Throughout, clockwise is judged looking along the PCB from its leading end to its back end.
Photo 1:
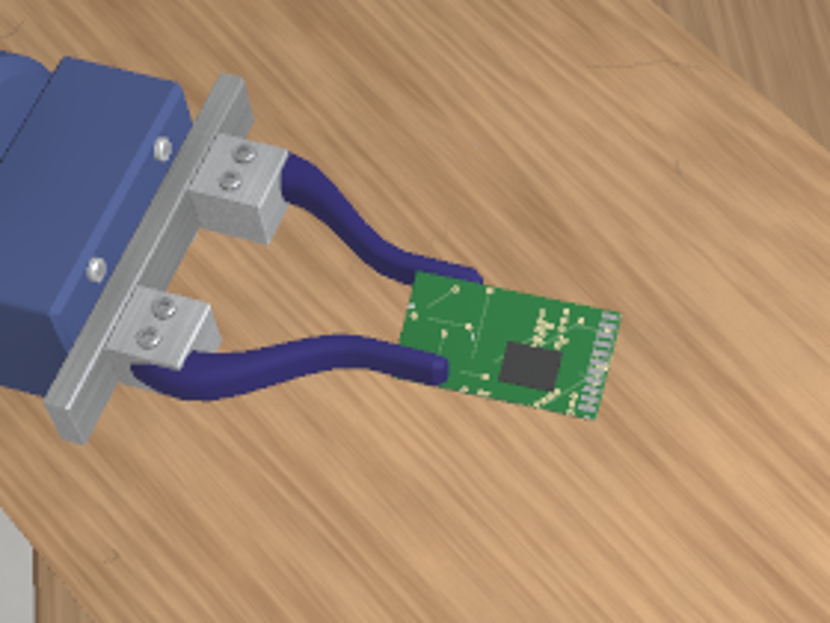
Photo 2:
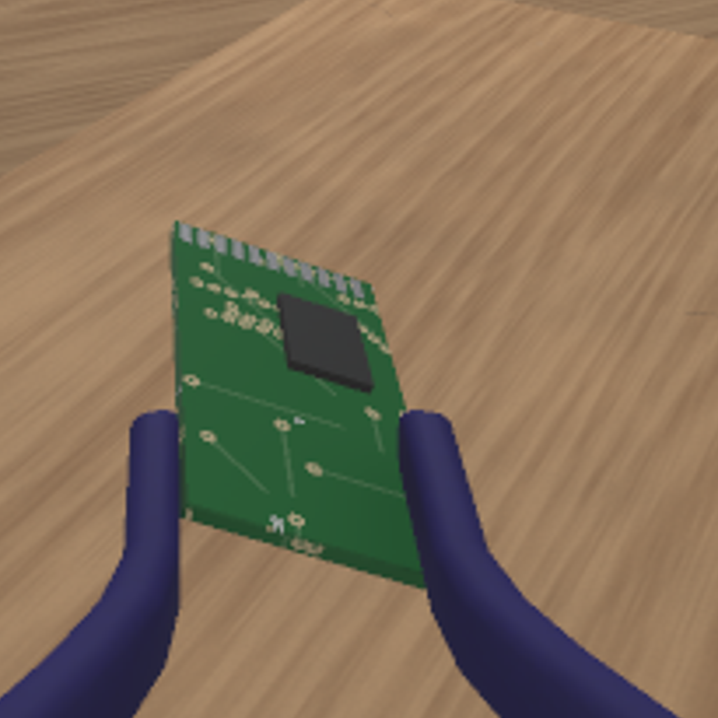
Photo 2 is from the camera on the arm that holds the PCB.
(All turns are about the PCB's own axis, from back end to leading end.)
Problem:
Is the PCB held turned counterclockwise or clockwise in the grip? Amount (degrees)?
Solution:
counterclockwise, 20.8 degrees
